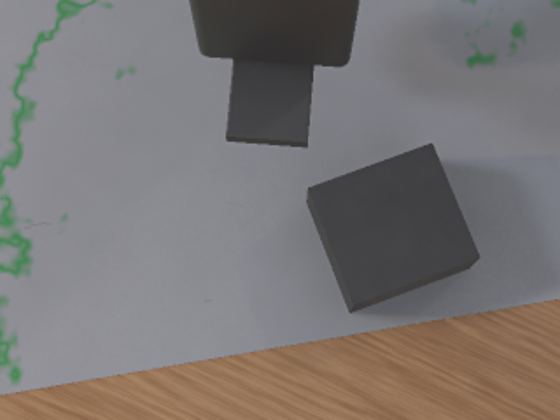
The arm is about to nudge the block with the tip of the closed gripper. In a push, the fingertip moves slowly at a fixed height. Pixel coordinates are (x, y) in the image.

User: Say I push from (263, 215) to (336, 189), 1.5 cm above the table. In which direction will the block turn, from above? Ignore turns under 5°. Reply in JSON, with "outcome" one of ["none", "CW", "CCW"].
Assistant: {"outcome": "CW"}
